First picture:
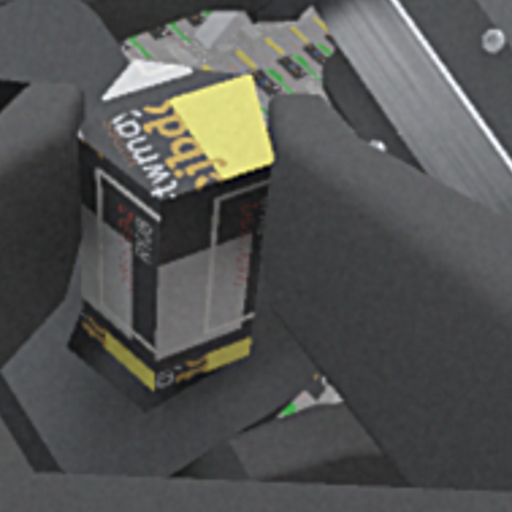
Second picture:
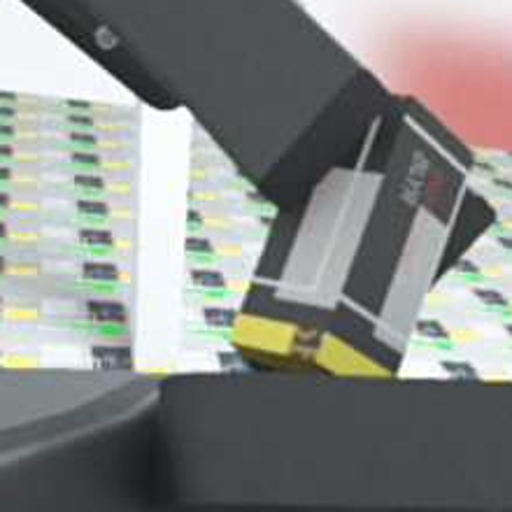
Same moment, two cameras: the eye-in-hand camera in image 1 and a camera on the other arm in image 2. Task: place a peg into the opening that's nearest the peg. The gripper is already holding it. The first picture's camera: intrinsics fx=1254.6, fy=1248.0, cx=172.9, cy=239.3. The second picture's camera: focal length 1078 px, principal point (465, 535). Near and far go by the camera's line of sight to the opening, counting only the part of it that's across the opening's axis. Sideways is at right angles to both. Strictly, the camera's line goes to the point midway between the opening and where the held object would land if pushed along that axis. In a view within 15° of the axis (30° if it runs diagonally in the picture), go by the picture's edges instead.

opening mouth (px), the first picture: (149, 329)
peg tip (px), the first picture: (170, 319)
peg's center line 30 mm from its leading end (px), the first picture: (176, 173)
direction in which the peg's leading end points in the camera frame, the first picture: [-0.03, 0.64, 0.77]
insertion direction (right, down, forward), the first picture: [-0.20, 0.40, 0.90]
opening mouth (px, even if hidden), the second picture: (314, 414)
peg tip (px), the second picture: (306, 378)
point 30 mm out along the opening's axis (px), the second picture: (318, 209)
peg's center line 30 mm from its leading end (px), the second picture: (377, 184)
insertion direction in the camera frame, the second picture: [0.00, 0.99, -0.11]
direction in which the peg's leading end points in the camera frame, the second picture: [-0.32, 0.94, -0.12]
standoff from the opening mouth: 4.7 mm
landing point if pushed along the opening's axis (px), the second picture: (305, 410)
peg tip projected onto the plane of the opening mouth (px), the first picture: (163, 330)

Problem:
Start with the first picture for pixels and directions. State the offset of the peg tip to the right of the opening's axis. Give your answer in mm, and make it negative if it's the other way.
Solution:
1.9

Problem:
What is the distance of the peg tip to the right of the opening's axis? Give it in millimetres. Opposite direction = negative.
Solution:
1.9

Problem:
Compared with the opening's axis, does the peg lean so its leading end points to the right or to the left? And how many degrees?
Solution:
right, 16°

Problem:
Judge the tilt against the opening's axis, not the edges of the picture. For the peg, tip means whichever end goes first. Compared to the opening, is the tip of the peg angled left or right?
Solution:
Right.

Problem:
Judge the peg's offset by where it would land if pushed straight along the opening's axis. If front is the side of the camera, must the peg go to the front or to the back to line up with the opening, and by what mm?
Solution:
To the front, 1.0 mm.

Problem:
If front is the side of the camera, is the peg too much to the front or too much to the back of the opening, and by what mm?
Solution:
Too much to the back, 1.0 mm.

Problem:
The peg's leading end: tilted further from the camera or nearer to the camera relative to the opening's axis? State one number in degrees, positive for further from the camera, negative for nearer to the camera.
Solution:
-10

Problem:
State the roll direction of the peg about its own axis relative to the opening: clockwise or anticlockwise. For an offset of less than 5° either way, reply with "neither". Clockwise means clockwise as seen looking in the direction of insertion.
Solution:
clockwise

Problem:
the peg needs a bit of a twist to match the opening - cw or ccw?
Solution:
ccw

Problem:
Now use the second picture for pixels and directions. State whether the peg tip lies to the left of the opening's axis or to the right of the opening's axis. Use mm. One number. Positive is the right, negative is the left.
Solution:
-1.2

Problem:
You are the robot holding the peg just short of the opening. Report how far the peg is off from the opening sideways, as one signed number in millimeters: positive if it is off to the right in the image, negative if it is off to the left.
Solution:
-1.2 mm

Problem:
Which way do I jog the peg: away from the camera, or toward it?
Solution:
away

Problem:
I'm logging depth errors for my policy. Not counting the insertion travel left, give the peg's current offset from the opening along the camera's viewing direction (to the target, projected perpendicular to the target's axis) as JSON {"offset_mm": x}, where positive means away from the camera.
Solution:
{"offset_mm": -1.7}
